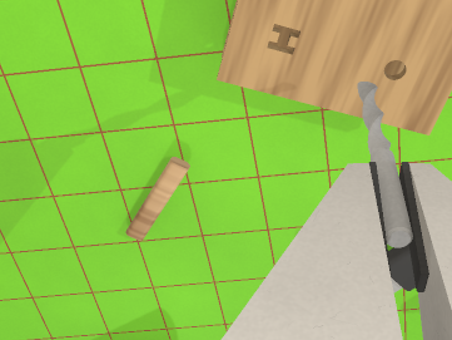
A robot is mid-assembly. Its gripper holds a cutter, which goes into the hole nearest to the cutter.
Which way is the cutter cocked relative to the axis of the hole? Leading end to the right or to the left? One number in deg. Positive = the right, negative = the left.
0
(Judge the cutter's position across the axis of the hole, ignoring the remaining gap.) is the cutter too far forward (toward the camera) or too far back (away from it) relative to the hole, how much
too far forward, 6.0 mm
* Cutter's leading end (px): [367, 85]
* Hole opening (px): [395, 70]
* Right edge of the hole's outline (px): [406, 67]
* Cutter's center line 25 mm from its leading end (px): [378, 140]
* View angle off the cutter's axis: 30°
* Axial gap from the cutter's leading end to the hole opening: 14.8 mm
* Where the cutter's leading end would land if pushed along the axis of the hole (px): [361, 59]
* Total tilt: 0°
